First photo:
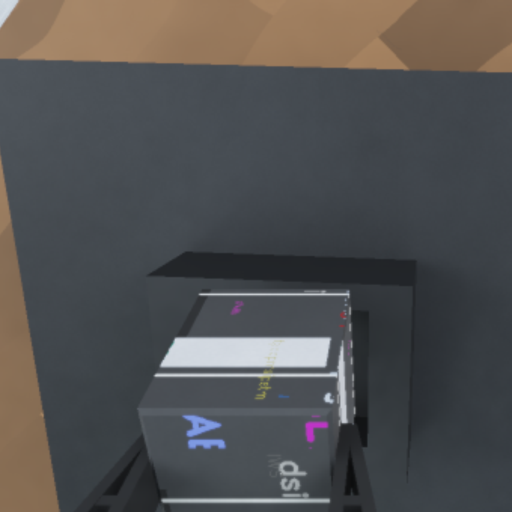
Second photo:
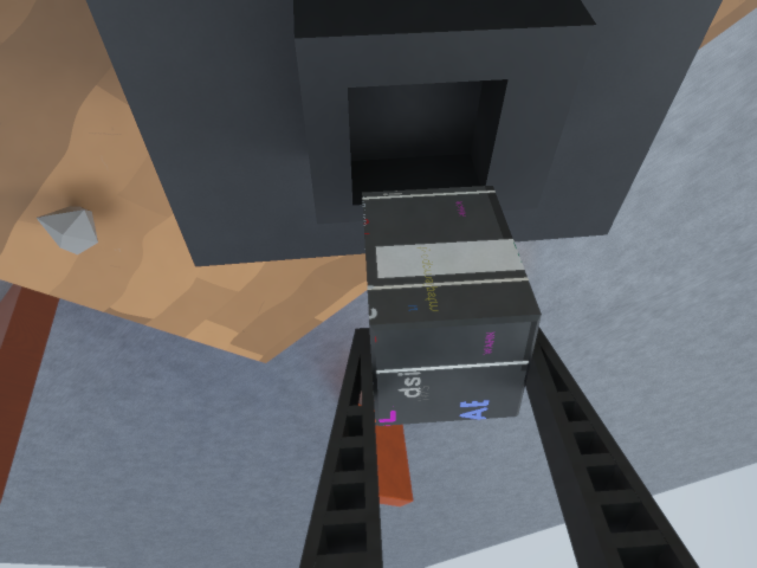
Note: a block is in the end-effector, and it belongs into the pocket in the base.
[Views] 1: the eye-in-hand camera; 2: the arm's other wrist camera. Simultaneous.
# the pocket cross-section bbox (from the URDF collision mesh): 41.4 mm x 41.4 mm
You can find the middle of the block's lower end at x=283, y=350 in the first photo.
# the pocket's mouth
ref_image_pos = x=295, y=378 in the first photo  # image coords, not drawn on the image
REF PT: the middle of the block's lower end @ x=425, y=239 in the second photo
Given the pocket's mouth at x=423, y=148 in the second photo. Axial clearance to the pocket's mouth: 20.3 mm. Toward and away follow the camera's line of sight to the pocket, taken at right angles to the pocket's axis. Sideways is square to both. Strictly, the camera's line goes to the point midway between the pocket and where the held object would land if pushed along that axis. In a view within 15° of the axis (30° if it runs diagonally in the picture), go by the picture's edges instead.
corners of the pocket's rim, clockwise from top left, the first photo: x=217, y=304, x=369, y=310, x=367, y=447, x=227, y=440
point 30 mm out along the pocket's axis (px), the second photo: x=441, y=225
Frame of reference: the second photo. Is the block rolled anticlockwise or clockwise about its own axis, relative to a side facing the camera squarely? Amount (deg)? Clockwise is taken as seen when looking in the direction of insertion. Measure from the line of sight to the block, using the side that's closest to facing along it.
clockwise, 10 deg
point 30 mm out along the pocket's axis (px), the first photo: x=271, y=424
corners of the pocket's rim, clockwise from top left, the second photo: x=347, y=87, x=508, y=79, x=483, y=196, x=352, y=205
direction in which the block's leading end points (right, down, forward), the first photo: [0.00, -0.53, 0.85]
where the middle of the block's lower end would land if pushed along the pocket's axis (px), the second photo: x=415, y=189
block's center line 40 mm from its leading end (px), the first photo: x=254, y=452
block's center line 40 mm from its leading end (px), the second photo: x=445, y=344
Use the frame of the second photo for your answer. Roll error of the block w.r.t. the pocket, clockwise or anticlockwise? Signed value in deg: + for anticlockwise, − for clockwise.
1
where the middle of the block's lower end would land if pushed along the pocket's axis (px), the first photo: x=298, y=325
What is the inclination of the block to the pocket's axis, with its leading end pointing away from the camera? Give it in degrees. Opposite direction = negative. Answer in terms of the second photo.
12
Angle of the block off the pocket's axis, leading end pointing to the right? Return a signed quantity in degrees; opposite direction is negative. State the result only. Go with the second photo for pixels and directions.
1
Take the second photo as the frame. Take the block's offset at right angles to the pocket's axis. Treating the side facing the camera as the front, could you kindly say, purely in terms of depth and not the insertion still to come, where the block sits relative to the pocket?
Behind it
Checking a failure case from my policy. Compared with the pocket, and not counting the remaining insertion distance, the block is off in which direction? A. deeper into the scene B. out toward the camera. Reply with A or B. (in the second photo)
A
